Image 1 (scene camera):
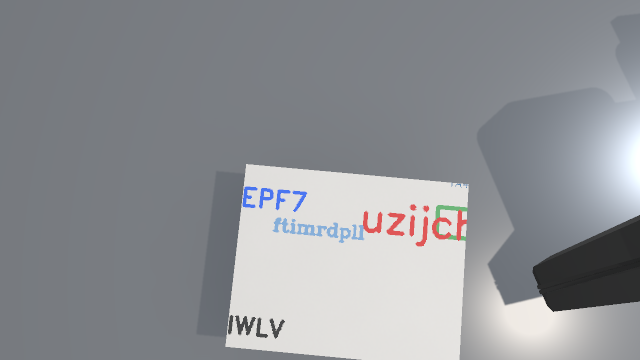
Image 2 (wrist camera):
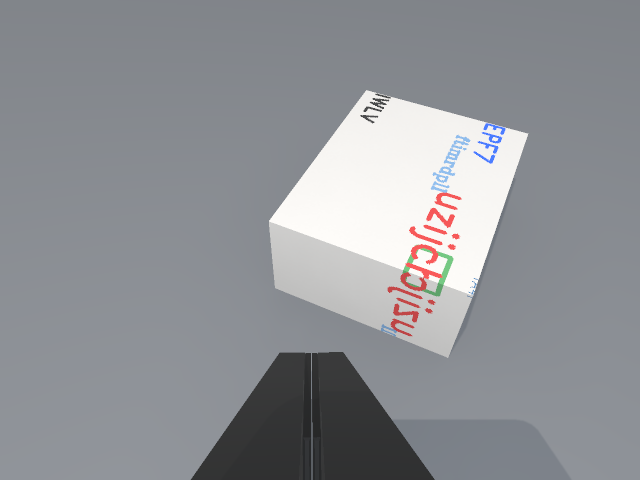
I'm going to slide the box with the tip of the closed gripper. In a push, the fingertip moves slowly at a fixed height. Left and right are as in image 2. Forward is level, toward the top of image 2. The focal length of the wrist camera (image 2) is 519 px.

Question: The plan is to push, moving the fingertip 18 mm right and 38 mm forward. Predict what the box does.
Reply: It slides along with almost no turn.
